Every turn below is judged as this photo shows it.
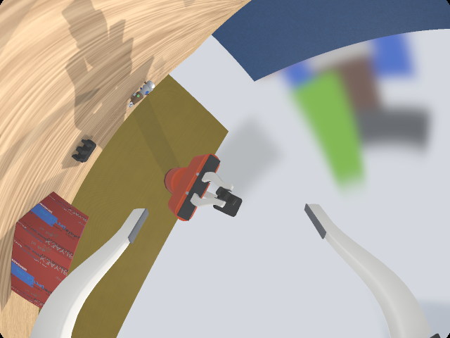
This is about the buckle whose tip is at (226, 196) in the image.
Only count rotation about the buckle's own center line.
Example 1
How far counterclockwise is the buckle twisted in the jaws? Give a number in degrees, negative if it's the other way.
-9
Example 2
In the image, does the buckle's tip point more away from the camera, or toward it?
Toward
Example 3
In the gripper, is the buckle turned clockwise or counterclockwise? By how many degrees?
Clockwise, 9 degrees
